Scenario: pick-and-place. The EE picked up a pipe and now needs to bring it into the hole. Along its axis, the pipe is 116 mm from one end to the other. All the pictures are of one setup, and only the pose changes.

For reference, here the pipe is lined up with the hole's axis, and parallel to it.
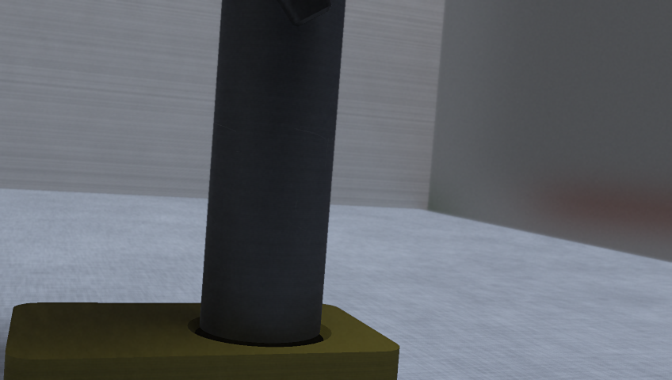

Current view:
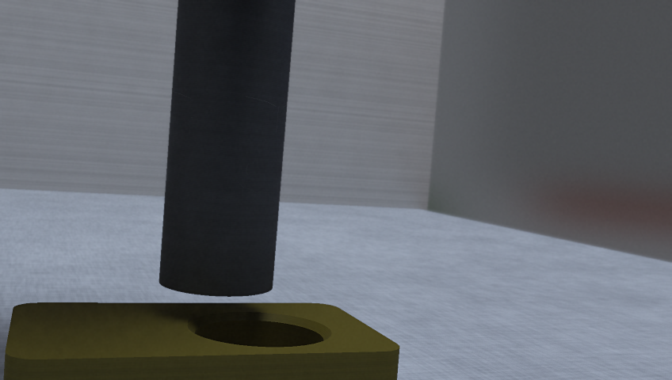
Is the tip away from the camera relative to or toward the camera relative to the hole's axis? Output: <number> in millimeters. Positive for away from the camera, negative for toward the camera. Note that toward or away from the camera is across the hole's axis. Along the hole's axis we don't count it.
15.5
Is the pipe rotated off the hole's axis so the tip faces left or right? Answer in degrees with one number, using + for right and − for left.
0
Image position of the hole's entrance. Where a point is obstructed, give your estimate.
(260, 328)
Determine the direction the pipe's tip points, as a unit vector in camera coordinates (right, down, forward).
[-0.08, 0.99, 0.07]

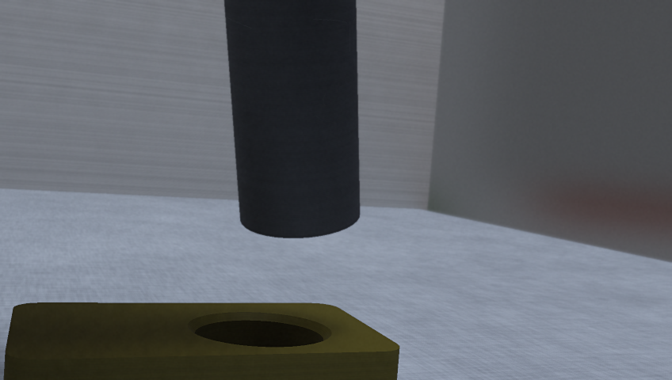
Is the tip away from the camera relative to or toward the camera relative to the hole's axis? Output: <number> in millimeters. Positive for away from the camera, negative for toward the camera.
1.5
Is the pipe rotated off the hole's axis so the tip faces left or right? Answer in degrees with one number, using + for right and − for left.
7
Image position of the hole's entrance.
(260, 328)
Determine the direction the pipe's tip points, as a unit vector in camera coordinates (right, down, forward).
[0.03, 0.94, 0.33]

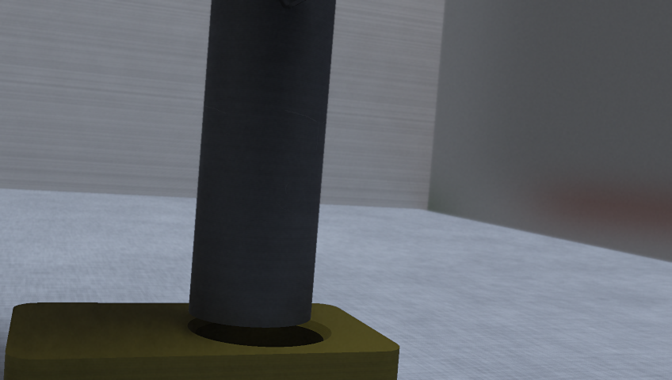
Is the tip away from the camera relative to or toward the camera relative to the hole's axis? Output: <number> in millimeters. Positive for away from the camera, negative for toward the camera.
-1.9
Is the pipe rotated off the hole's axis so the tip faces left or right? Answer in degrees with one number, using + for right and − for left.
0
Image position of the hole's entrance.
(260, 328)
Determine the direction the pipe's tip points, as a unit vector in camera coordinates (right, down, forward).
[-0.08, 1.00, 0.04]

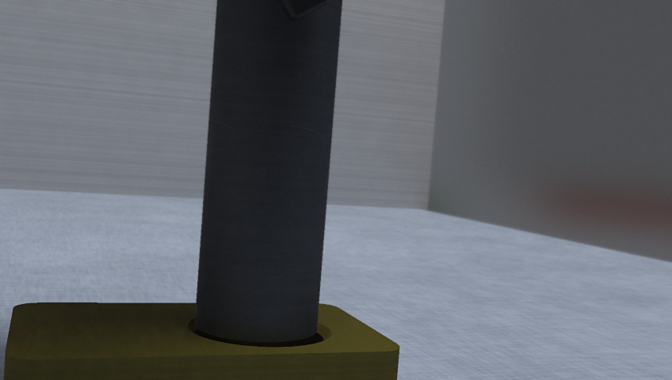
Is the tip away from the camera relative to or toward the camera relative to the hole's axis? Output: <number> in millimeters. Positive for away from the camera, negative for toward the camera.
-2.2
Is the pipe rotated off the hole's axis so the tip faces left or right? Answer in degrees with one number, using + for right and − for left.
0
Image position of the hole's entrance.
(260, 328)
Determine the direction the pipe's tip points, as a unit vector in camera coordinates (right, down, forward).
[-0.08, 1.00, 0.05]

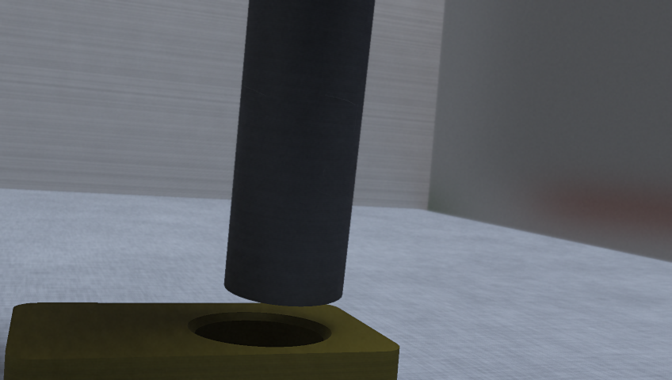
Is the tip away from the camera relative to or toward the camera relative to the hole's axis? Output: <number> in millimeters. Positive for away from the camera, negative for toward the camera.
2.7
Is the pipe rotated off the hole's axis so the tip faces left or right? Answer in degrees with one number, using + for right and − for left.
-1
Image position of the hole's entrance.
(260, 328)
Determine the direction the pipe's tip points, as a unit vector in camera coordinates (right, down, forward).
[-0.11, 0.98, 0.14]

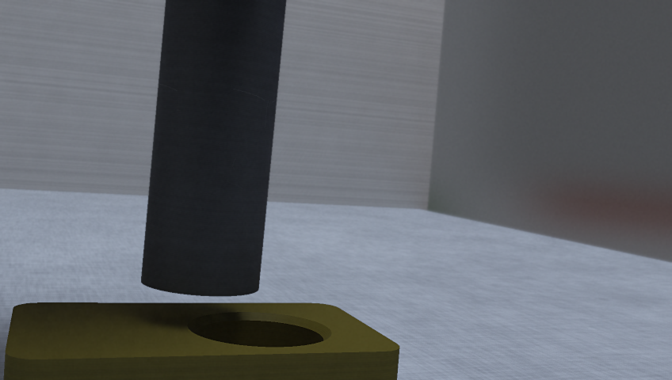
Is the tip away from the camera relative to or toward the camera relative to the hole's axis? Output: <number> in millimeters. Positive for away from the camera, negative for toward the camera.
8.7
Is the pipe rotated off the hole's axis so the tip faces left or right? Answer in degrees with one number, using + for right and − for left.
-1
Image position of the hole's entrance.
(260, 328)
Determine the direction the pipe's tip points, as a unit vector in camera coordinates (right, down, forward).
[-0.10, 0.99, 0.05]

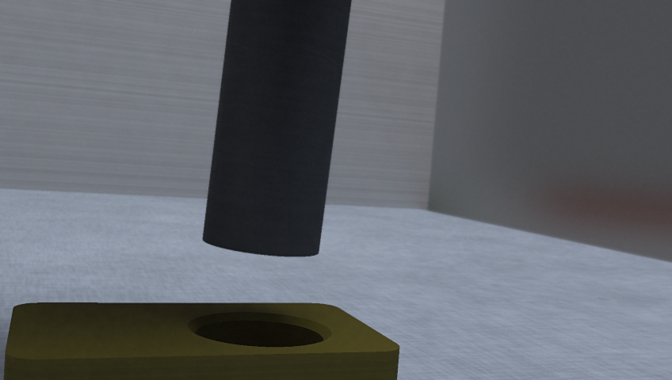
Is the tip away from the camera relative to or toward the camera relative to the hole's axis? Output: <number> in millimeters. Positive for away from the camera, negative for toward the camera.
7.3
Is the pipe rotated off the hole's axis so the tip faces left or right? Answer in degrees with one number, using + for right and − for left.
-3
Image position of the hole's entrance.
(260, 328)
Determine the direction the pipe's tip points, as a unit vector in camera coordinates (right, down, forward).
[-0.13, 0.99, 0.06]
